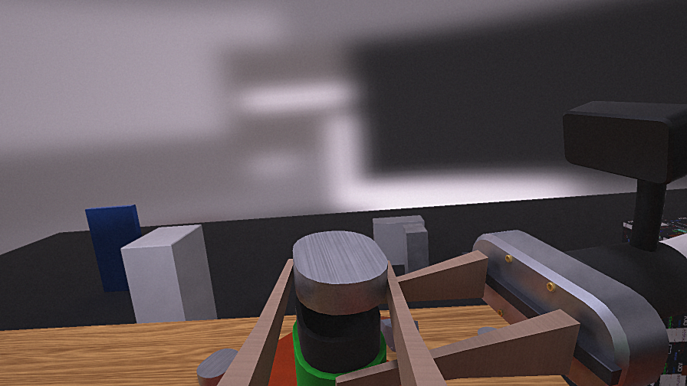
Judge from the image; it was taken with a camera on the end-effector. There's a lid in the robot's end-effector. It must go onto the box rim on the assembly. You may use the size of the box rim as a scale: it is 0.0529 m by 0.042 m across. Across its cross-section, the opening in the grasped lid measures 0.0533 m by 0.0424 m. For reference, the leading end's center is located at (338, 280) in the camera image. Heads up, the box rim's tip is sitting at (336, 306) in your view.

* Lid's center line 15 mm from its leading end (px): (338, 255)
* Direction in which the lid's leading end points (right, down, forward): [-0.01, 0.96, 0.29]
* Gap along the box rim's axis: 13.0 mm
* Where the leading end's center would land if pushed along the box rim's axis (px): (339, 301)
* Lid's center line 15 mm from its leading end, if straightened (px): (337, 255)
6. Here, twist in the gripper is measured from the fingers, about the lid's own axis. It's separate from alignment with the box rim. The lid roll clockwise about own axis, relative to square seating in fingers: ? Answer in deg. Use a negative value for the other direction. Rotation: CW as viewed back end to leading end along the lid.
-13.1
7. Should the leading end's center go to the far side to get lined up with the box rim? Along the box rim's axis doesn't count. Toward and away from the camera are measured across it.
No
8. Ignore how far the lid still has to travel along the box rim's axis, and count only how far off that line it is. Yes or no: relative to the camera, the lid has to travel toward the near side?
Yes
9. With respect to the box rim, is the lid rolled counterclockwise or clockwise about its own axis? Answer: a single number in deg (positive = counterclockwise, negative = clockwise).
-1.9
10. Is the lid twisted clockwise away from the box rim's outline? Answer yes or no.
Yes
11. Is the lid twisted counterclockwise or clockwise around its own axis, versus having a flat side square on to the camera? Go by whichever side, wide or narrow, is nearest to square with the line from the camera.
Counterclockwise
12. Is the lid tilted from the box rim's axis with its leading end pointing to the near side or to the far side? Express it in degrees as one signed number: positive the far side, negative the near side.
-0.2
